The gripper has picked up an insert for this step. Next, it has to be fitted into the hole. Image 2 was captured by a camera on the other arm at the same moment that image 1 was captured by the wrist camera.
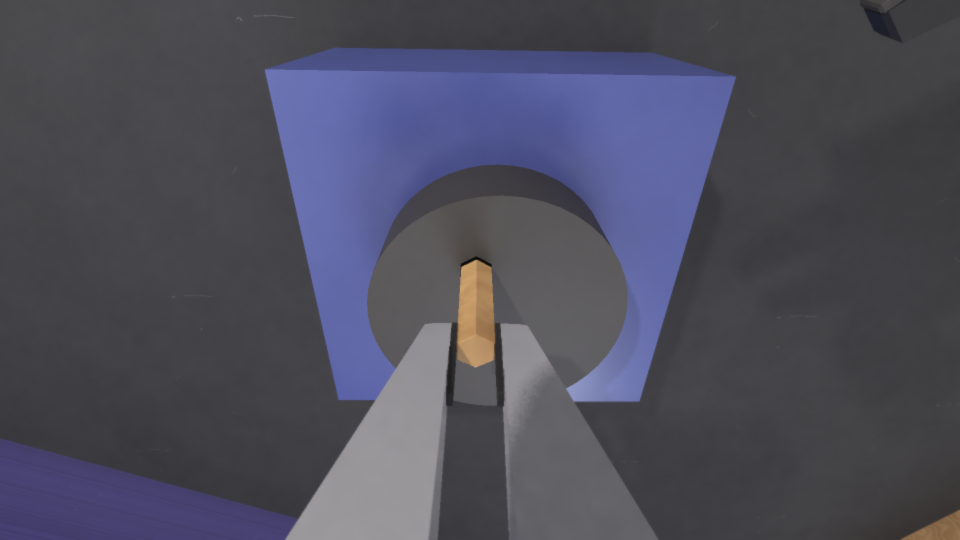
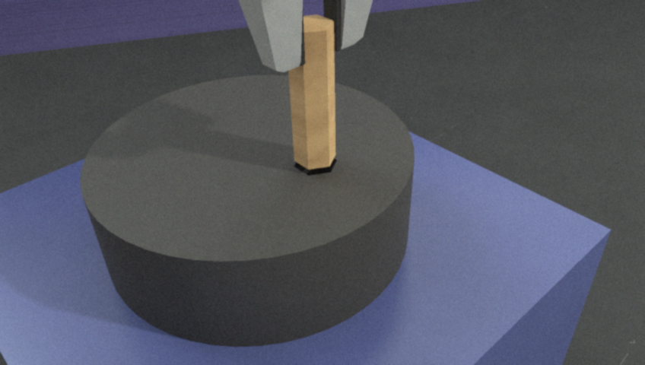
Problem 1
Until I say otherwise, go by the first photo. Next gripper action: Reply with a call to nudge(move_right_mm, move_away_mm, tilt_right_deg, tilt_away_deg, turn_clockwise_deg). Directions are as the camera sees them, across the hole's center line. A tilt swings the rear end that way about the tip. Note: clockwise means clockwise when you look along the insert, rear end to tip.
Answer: nudge(-0.1, 0.0, 0, 0, 0)

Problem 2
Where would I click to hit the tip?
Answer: (476, 274)

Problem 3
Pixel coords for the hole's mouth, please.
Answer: (476, 271)

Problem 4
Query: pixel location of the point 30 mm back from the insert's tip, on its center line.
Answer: (475, 337)

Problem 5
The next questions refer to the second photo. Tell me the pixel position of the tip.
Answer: (315, 158)

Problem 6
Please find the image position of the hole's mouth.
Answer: (315, 163)

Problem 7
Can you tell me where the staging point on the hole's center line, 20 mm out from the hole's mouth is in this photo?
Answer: (312, 92)

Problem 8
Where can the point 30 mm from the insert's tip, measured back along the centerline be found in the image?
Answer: (310, 46)

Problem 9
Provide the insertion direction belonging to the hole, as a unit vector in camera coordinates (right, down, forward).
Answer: [0.02, 0.80, 0.59]

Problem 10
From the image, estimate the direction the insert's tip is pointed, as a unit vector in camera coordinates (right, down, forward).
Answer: [0.02, 0.80, 0.59]

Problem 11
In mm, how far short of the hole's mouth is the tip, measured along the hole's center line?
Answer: 1.5 mm

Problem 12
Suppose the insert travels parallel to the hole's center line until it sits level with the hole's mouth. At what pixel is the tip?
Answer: (315, 163)

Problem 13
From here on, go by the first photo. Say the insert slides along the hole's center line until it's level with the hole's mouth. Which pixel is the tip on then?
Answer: (476, 271)

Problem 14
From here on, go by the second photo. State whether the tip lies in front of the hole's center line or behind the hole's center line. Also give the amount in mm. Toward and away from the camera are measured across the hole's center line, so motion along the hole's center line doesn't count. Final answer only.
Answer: In front, 0.1 mm
